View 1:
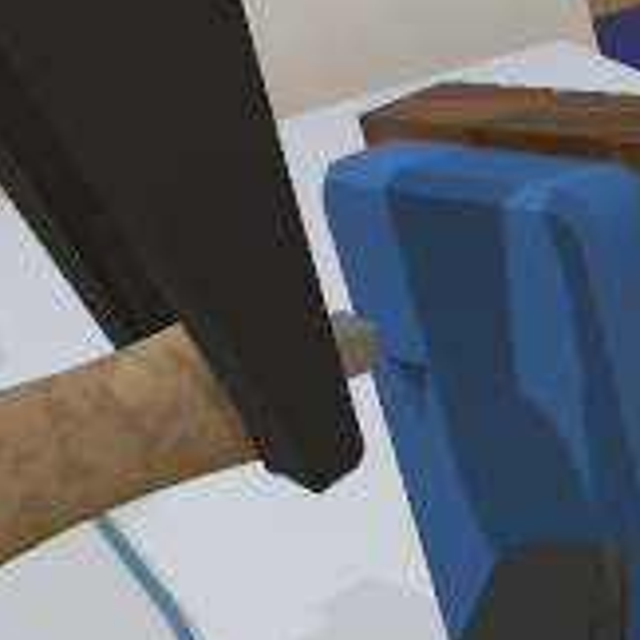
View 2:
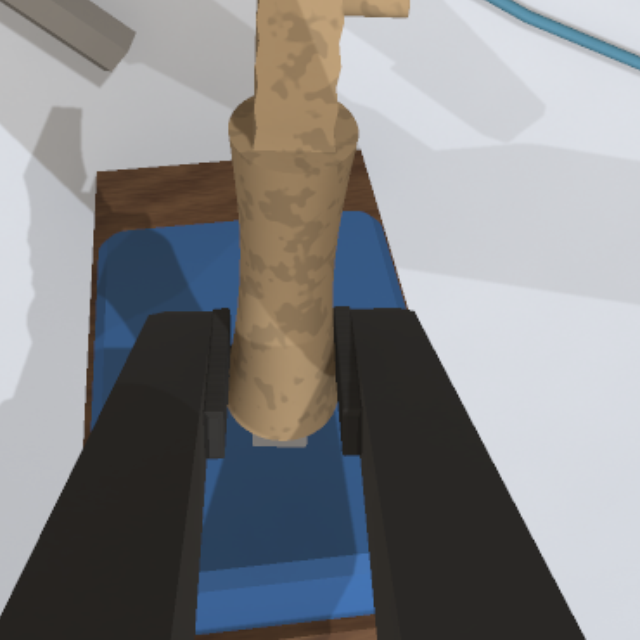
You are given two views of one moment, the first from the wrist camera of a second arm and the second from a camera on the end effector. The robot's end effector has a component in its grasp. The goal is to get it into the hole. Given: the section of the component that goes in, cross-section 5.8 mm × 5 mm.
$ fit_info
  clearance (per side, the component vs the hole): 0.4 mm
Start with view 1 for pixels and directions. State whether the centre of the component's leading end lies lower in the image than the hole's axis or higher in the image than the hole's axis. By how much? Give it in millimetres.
higher, 5.5 mm

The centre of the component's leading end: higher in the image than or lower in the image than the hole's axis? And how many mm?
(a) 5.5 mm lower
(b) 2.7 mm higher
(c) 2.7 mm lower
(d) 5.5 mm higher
d

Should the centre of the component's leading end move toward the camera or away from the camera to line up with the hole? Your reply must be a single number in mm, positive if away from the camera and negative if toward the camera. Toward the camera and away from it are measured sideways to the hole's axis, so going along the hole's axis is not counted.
14.5

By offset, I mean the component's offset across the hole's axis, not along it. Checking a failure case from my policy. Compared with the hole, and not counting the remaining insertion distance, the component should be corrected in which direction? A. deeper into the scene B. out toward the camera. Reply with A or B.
A

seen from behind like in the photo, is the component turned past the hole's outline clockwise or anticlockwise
clockwise

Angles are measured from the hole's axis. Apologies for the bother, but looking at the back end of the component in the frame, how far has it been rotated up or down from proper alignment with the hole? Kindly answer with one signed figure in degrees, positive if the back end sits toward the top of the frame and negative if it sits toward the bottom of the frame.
+4°

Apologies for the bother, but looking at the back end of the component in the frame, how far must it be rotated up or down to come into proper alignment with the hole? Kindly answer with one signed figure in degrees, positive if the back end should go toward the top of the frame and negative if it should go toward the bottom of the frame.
-4°

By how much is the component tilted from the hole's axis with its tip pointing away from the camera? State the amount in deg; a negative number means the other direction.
-3

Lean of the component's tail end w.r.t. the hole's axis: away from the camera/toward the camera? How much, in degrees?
away, 3°
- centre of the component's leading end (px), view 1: (363, 335)
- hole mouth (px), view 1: (411, 380)
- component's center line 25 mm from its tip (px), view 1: (82, 442)
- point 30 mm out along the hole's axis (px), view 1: (124, 522)
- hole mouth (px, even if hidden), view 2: (370, 426)
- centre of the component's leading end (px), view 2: (279, 436)
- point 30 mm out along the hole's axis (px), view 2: (368, 218)
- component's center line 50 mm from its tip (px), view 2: (298, 24)
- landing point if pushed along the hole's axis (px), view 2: (282, 500)
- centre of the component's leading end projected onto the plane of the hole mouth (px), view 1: (454, 292)
